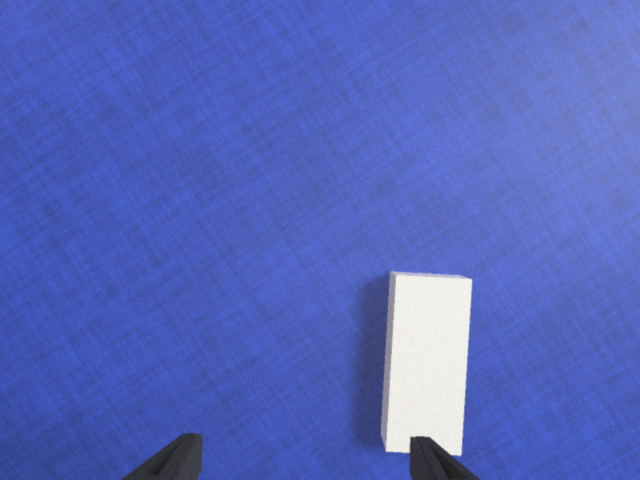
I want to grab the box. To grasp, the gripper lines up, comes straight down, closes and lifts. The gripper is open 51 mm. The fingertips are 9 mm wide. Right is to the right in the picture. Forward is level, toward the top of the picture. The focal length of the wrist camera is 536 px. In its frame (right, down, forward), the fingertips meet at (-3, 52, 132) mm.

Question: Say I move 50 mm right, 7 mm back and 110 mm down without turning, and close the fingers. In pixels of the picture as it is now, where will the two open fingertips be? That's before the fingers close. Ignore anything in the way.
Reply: (365, 365) and (478, 366)

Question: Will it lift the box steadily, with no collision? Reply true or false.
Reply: true

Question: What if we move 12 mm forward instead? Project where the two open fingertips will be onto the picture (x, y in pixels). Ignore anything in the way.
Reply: (202, 401) and (409, 403)
